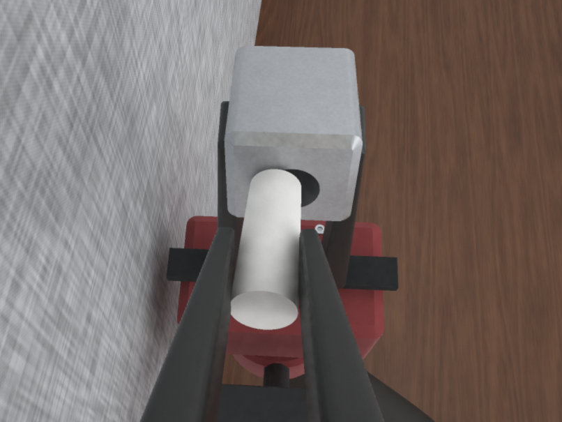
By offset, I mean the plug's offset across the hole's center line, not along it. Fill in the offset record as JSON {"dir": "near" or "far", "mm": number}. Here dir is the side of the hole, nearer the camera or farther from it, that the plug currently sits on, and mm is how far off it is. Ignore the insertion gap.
{"dir": "near", "mm": 0.8}

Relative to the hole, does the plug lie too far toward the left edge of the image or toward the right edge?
It lies too far toward the left edge.

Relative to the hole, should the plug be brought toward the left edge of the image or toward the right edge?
It should be brought toward the right edge.

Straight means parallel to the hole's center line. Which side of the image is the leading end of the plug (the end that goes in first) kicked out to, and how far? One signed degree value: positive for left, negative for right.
-2°
